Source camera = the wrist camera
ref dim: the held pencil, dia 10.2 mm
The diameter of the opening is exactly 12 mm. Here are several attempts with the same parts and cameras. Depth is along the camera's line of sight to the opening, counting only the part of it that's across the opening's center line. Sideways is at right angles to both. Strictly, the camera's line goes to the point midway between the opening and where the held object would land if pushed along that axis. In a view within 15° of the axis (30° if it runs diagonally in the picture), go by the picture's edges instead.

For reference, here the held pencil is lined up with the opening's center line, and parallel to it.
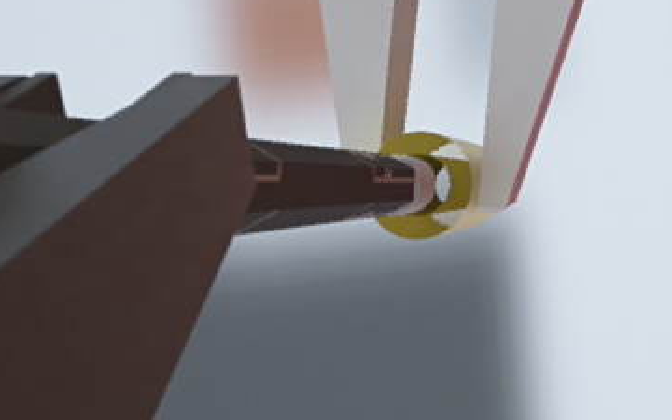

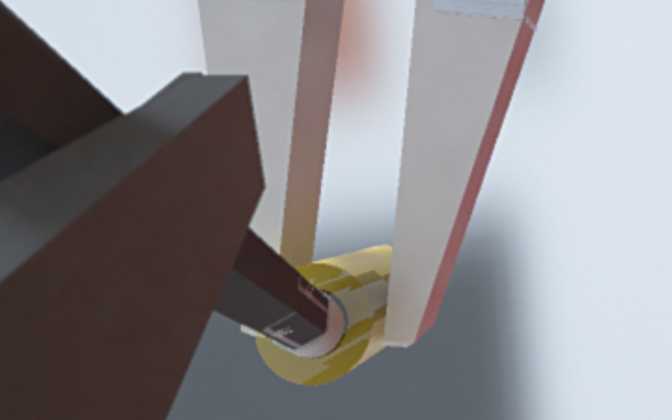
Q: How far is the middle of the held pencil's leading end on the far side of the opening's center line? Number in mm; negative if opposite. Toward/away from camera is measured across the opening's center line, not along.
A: -0.4
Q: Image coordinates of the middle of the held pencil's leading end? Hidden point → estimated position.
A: [314, 327]
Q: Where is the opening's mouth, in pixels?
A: [313, 323]

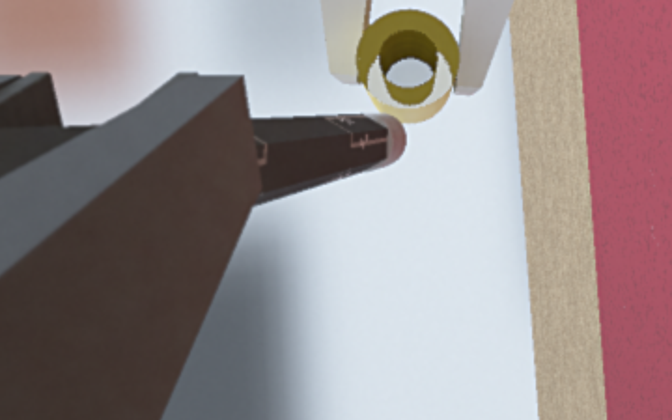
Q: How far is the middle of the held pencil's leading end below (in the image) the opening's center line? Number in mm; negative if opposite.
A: 17.6
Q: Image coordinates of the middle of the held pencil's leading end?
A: [380, 139]
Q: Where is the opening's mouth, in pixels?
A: [408, 58]

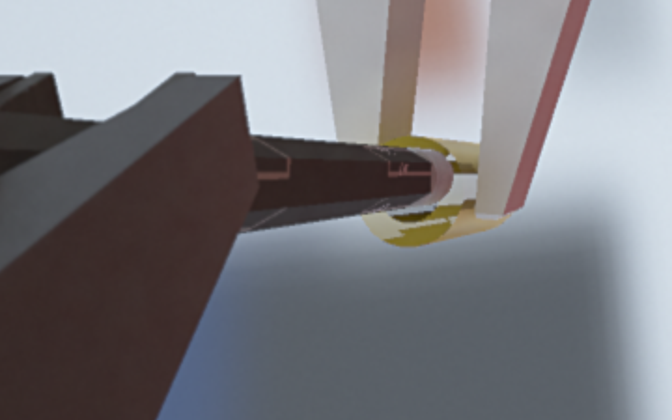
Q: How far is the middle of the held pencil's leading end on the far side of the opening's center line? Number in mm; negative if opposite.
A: -4.0
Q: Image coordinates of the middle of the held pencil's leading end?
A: [427, 177]
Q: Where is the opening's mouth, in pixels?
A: [409, 191]

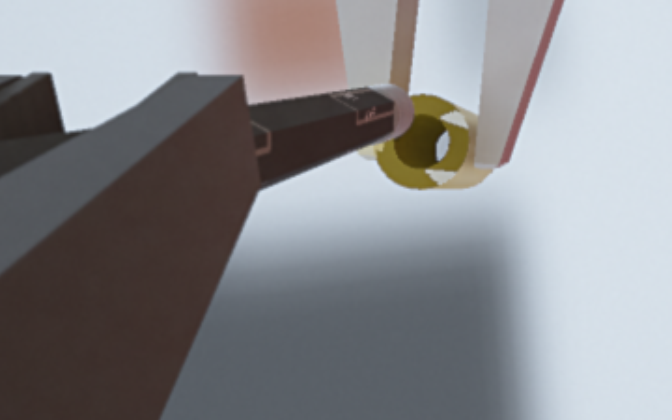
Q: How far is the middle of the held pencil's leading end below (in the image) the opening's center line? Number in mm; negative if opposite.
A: -4.3
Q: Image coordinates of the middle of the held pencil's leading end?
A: [387, 110]
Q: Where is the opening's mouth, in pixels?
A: [421, 141]

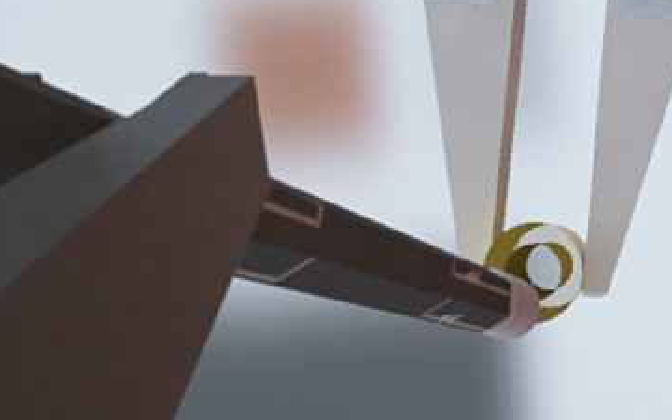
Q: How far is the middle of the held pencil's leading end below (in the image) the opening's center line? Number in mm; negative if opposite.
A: 5.1
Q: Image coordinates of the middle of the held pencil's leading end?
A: [513, 309]
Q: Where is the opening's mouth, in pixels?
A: [532, 272]

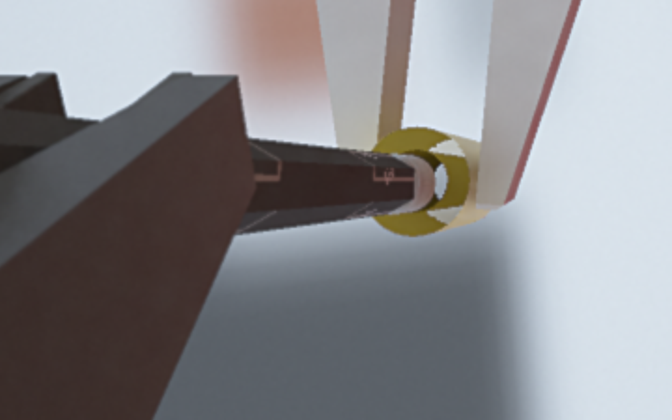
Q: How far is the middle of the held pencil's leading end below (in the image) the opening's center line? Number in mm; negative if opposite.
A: 0.5
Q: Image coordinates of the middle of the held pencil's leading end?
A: [409, 183]
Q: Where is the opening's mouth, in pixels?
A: [415, 181]

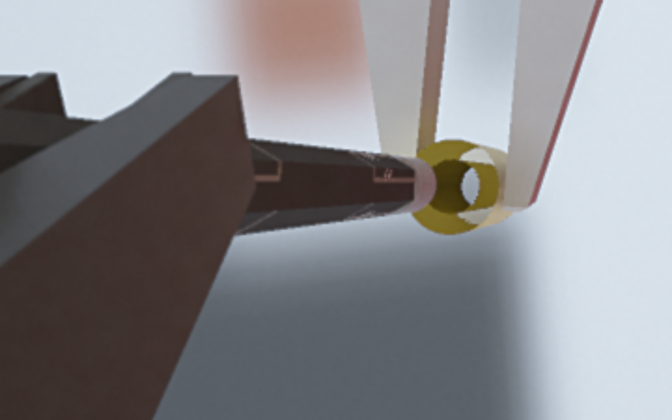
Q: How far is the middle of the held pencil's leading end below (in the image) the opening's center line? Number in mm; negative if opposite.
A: -0.4
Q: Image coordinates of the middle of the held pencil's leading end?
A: [409, 184]
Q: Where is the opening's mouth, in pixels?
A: [451, 186]
